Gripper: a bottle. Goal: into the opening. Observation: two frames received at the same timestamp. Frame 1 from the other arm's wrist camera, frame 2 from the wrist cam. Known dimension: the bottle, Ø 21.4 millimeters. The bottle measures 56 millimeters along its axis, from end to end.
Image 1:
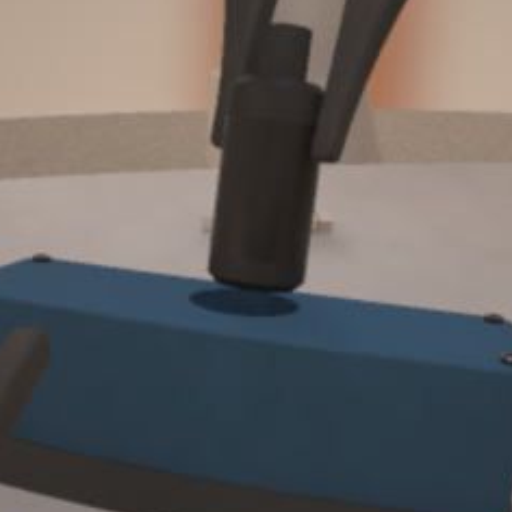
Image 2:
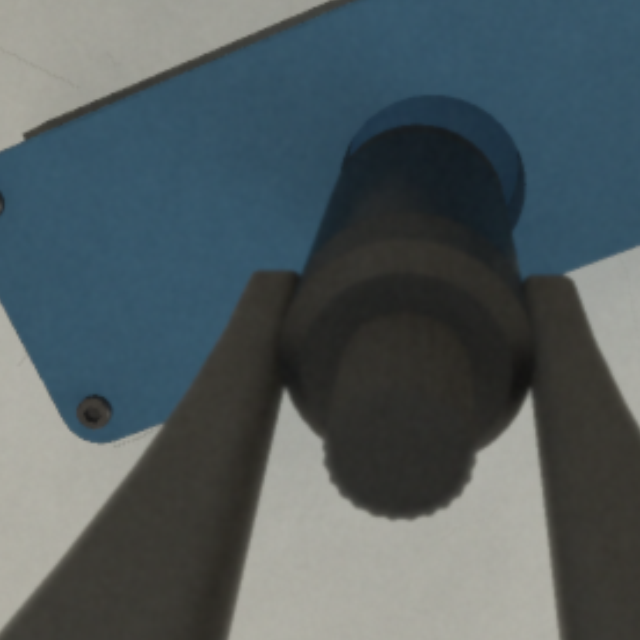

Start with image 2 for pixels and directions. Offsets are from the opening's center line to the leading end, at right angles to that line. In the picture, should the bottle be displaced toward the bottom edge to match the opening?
No

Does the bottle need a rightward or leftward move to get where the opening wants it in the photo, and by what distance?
Rightward, 2 mm

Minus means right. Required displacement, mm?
-2 mm

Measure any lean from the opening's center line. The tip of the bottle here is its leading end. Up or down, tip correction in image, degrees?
Down 3.5°

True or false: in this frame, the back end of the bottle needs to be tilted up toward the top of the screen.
True

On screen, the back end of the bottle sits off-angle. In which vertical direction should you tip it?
Up
